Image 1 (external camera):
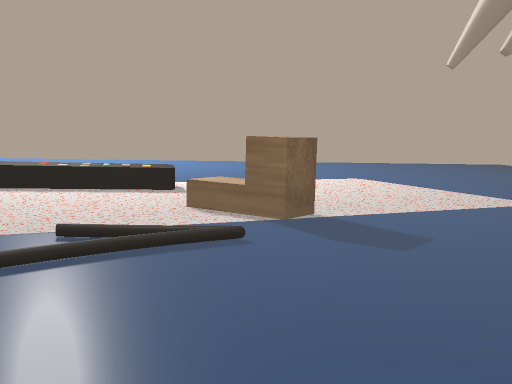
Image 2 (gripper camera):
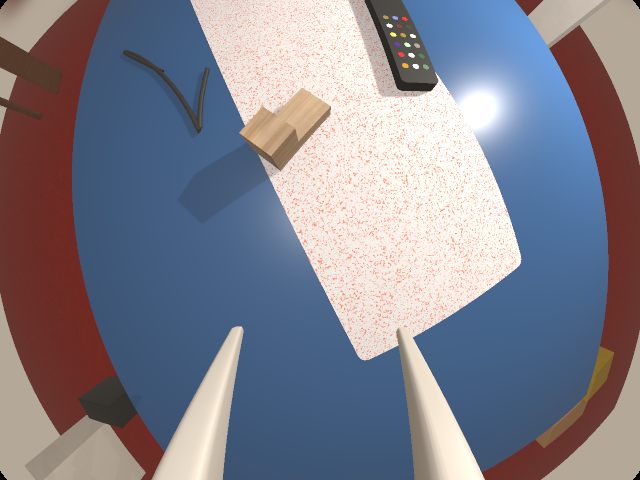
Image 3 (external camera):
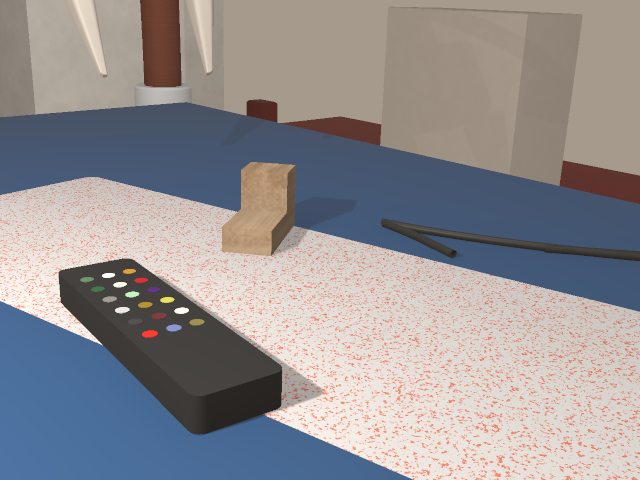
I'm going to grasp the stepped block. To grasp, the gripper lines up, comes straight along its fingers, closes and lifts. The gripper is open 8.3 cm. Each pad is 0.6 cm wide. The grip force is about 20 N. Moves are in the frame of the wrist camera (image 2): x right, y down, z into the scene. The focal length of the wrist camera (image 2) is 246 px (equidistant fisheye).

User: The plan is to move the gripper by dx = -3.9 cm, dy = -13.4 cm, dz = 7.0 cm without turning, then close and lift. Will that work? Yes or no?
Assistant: Yes

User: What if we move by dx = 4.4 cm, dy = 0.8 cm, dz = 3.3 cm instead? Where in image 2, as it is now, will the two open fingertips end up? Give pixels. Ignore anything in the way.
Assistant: (323, 324) and (439, 318)

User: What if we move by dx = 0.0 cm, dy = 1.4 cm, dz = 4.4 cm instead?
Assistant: (261, 325) and (377, 326)
